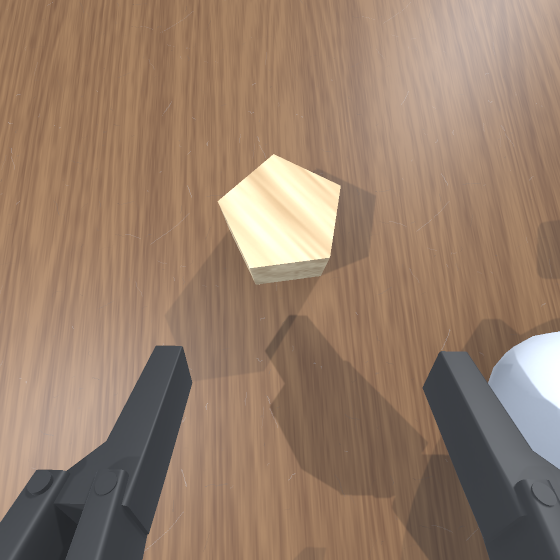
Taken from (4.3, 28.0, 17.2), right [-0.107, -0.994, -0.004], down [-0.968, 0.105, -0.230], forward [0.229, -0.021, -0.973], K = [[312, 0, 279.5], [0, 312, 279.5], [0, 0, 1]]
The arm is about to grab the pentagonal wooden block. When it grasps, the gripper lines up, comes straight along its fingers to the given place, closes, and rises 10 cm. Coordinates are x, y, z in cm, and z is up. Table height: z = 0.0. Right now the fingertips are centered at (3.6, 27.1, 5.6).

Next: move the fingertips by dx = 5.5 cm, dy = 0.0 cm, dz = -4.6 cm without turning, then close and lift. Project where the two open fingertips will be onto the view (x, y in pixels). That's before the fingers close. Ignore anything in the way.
(208, 257) and (368, 260)

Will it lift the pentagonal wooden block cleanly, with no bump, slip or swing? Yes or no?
Yes
